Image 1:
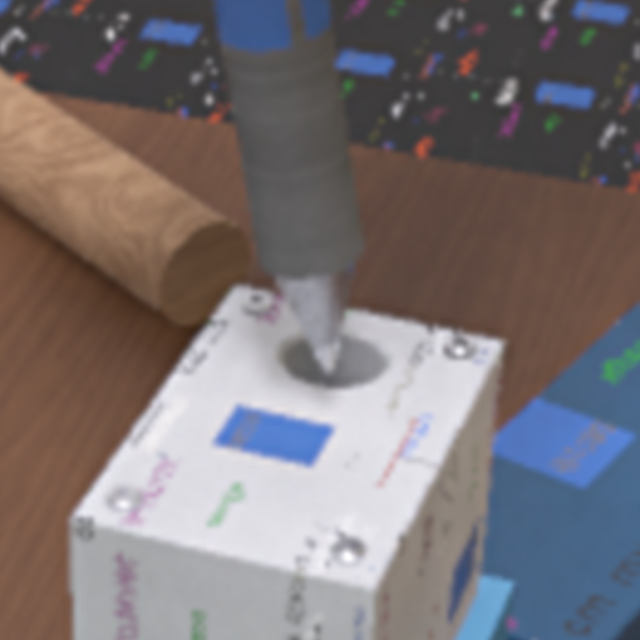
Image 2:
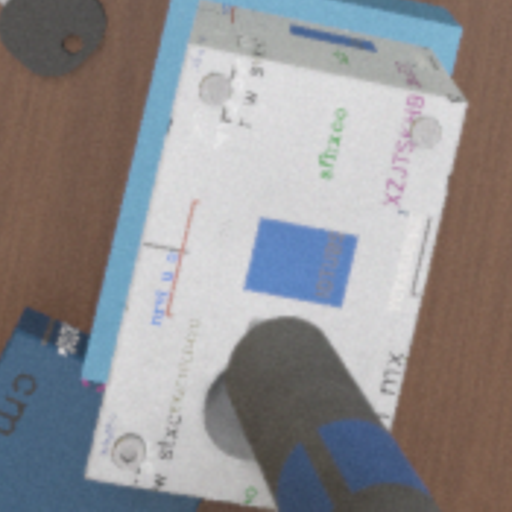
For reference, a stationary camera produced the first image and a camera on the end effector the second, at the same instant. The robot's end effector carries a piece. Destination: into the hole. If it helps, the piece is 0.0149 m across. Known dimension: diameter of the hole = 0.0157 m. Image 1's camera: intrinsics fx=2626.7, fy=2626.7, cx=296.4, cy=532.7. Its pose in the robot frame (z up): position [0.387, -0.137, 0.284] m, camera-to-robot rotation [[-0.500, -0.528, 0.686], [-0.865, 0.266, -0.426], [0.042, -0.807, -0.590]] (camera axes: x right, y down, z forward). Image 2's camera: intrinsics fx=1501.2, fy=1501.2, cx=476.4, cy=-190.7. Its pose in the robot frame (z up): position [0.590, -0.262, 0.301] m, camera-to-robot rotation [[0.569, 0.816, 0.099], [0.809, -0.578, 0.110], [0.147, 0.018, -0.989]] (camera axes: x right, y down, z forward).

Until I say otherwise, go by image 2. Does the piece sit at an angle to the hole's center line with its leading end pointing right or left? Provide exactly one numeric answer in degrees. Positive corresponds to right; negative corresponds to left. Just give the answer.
-10.6
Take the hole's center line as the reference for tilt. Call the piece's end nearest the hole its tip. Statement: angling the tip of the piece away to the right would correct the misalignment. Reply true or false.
true
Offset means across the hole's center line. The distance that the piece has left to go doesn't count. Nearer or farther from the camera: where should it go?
farther
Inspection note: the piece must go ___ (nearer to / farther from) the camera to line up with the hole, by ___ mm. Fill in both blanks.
Farther from, 16.6 mm
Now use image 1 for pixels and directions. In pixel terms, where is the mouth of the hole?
[334, 356]
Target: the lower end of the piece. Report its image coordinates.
[329, 368]
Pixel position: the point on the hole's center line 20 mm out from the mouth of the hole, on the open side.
[341, 240]
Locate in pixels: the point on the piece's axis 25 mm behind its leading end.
[304, 214]
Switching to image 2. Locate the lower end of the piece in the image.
[254, 322]
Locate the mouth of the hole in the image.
[255, 411]
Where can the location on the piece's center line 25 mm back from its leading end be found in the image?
[290, 388]
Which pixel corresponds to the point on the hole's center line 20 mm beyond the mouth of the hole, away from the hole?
[255, 472]
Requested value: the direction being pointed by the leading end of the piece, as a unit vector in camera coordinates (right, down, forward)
[-0.33, -0.02, 0.95]
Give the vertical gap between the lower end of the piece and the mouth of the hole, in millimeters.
8.4
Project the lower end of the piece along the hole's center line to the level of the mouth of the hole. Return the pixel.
[254, 302]
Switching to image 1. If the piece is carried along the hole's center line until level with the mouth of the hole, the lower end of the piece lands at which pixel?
[326, 417]
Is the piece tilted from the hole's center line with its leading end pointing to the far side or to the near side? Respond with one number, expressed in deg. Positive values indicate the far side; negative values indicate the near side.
-0.8
